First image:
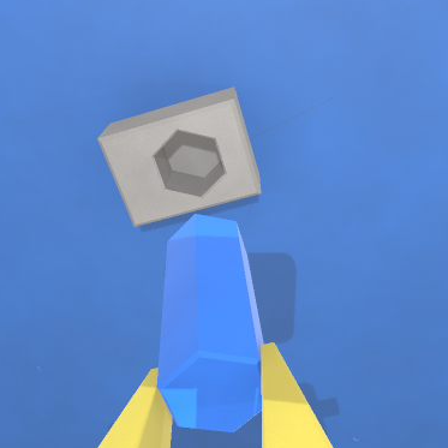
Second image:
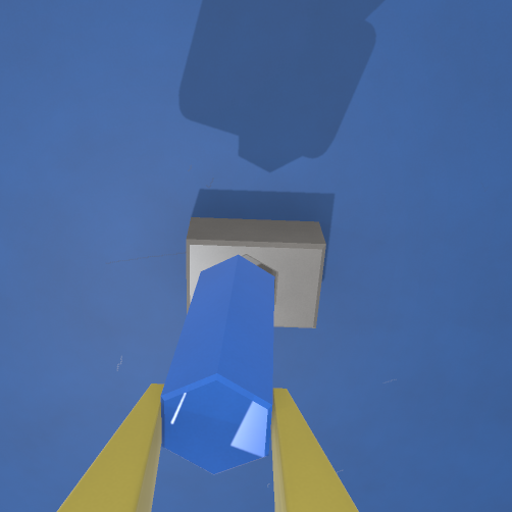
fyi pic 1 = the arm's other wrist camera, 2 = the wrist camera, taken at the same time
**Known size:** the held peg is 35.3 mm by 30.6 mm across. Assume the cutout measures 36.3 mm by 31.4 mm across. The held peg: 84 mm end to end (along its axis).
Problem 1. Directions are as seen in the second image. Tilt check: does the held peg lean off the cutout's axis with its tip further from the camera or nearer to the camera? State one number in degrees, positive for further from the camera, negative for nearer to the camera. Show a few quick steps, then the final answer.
If it were straight, the held peg would be seen about 31° from end-on
It's seen about 27° from end-on
Its tail end leans 31 - 27 = 4° nearer to the camera, so its tip points further from the camera
Answer: +4
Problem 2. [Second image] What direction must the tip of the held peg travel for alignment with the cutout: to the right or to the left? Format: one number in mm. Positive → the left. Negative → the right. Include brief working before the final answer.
Tip at (236, 291), cutout at (244, 287)
Gap along the axis ≈ 44.5 mm
Pushed straight in, it lands at (237, 245)
Its miss has a component of 7.2 px to the left
Scale that way ≈ 1.98 px/mm
Offset = 7.2 / 1.98 = 3.6 mm
Answer: -3.6
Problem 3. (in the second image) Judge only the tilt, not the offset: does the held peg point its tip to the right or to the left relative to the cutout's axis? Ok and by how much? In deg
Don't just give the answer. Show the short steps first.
Tip at (236, 291)
50 mm back along its center line: (226, 359)
If it were straight, that would be at (235, 367)
The difference has a component of 9.6 px to the left
At about 2.98 px/mm, that's 9.6 / 2.98 = 3.2 mm
Its tail end leans asin(3.2 / 50) = 4° that way, so its tip points to the right
Answer: right, 4°
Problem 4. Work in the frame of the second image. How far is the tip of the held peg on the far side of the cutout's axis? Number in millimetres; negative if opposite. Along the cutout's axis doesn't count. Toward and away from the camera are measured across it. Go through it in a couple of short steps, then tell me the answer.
The second image: tip at (236, 291), cutout at (244, 287)
The first image: tip at (207, 246), cutout at (189, 165)
Let g be the gap along the axis, d the offset away from the second image's camera, and s the offset to the right in the second image
s ≈ -3.6 mm
In the second image it looks 1.9 mm out along the axis: 0.5 g + 0.86 d + 0.01 s = 1.9
In the first image it looks 32.0 mm out along the axis: 0.35 g - 0.78 d + 0.52 s = 32.0
Solving: g = 44.3 mm, d = -23.5 mm
Answer: -23.5
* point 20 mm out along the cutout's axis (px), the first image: (185, 180)
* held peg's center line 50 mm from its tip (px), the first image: (212, 321)
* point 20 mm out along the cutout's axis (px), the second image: (245, 308)
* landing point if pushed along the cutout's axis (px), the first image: (212, 204)
